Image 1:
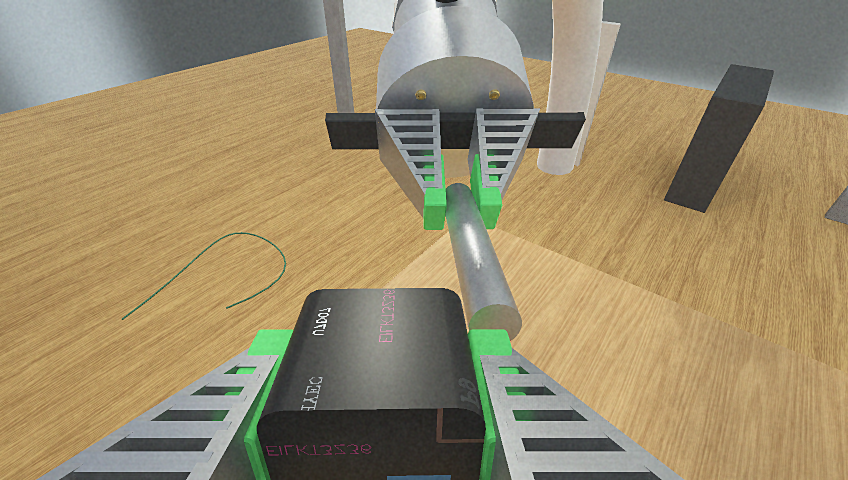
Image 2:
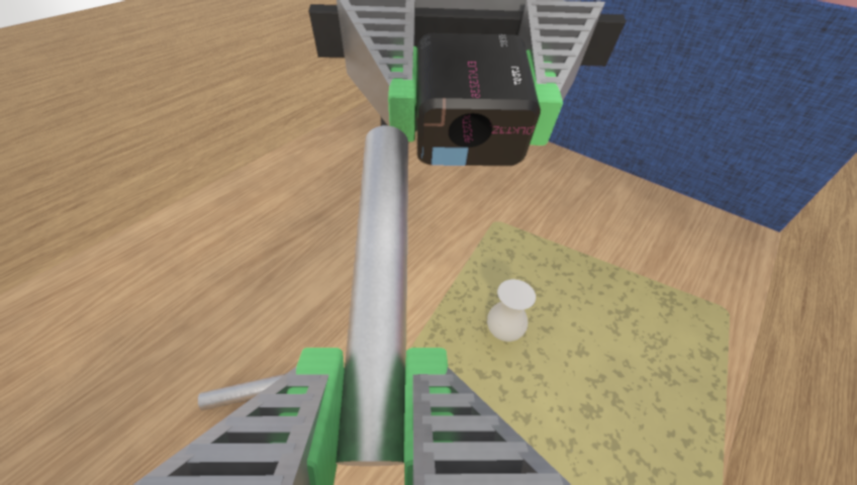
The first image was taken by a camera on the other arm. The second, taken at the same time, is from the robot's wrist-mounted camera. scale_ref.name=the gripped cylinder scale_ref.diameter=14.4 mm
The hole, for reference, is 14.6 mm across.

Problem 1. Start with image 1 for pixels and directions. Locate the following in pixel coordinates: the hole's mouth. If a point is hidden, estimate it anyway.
(393, 318)

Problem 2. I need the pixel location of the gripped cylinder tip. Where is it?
(495, 325)

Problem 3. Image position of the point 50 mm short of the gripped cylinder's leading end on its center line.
(469, 240)

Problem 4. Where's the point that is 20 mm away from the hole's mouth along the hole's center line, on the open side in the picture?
(395, 276)

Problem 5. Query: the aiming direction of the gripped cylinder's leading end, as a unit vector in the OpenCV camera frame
[0.02, 0.48, -0.88]

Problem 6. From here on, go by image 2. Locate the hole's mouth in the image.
(470, 131)

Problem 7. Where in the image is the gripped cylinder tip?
(387, 142)

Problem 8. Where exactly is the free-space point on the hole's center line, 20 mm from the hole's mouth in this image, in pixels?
(475, 177)

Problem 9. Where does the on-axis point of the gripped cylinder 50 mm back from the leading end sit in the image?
(380, 276)

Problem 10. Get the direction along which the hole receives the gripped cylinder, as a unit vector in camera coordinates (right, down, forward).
[-0.01, -0.85, 0.52]

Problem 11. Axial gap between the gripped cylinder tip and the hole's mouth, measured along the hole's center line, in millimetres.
1.6 mm

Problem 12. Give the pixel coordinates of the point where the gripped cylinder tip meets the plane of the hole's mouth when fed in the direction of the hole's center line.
(387, 139)

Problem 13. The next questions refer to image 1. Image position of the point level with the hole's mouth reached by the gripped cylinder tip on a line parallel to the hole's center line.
(496, 329)

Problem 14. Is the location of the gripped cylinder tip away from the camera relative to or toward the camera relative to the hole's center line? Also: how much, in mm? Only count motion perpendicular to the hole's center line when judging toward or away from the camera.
away, 7.8 mm

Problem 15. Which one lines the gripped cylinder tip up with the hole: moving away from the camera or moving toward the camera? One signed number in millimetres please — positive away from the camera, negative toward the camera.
-7.8

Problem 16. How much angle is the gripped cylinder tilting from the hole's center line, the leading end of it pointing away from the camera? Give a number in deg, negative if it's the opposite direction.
0

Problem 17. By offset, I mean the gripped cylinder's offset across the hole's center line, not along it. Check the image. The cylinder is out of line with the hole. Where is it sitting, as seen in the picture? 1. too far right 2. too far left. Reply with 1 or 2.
1

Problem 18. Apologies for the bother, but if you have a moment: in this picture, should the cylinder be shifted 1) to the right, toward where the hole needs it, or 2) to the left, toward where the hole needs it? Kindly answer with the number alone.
2

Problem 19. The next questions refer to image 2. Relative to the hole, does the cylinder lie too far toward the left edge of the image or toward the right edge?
It lies too far toward the left edge.
